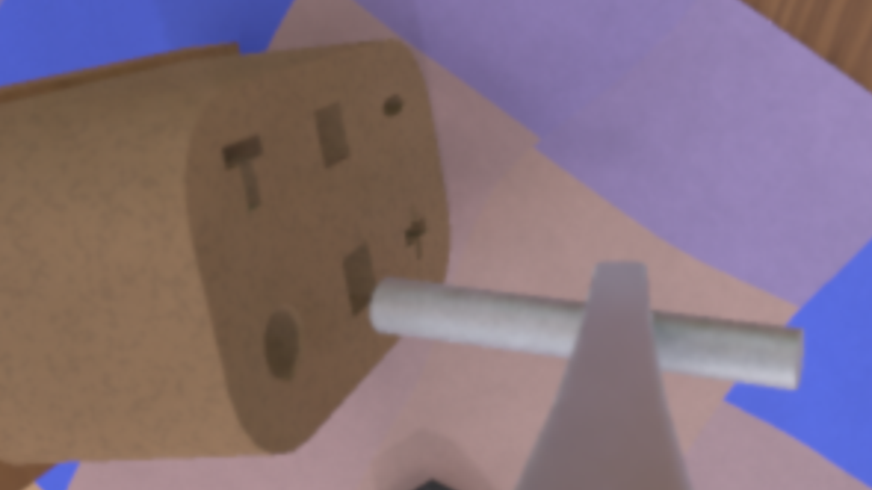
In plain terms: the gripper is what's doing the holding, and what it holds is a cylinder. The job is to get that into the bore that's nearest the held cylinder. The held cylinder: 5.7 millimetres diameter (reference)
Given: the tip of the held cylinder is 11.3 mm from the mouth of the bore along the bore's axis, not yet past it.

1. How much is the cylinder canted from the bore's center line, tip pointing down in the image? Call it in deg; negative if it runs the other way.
-10

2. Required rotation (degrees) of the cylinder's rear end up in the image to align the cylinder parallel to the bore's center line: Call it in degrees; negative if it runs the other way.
10

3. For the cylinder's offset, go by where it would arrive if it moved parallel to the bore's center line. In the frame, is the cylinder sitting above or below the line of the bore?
Above

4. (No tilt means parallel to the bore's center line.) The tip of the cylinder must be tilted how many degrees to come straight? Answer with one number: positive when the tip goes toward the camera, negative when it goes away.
+6°

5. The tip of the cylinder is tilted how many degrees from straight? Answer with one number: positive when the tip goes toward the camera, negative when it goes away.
-6°

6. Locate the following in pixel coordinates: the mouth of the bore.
[285, 342]

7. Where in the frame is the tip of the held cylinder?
[386, 304]

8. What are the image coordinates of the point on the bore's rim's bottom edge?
[285, 377]

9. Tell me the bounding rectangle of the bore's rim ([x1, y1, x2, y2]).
[266, 308, 302, 377]

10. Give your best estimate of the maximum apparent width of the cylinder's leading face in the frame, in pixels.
55 px

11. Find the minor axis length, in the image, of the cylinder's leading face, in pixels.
28 px

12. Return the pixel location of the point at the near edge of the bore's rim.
[266, 344]

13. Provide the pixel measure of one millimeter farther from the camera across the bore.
5.0

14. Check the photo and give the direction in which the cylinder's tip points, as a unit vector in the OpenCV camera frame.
[-0.96, -0.08, 0.28]

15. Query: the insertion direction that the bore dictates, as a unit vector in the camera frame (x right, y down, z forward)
[-0.98, 0.08, 0.16]

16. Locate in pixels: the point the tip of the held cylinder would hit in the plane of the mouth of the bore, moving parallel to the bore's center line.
[285, 310]

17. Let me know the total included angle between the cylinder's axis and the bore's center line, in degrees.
12 degrees
